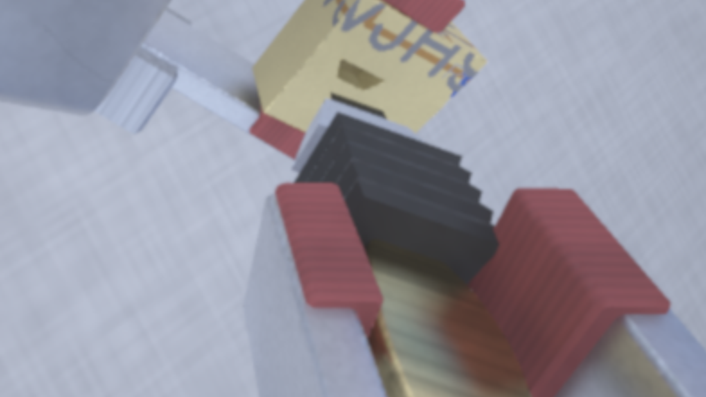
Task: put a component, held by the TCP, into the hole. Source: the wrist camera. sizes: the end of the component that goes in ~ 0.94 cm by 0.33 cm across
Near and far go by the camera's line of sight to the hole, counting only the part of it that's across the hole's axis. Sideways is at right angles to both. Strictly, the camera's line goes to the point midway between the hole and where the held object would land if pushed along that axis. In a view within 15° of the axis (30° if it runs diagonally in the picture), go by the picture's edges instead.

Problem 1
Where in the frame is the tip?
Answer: (351, 108)

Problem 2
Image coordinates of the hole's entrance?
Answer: (356, 77)

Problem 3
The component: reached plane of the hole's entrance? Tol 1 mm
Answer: no

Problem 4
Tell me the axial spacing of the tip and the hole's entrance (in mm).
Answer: 10.3

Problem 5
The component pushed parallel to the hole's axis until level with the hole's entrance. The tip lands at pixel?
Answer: (335, 74)

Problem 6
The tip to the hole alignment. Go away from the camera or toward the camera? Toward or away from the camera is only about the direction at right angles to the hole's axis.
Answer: away

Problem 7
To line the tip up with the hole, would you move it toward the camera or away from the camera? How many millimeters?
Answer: 2.5 mm away

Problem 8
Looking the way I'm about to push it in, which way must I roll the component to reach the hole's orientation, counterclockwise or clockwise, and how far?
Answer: Clockwise, 10°.

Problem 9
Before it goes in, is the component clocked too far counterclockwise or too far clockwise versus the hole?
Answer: counterclockwise

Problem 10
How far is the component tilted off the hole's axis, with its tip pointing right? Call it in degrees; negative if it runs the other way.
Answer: +4

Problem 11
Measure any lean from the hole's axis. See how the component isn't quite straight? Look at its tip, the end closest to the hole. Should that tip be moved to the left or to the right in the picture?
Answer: Left

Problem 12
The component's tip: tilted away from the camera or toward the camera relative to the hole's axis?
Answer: away

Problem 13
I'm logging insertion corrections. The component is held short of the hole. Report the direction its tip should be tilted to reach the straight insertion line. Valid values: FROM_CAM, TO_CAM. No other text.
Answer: TO_CAM
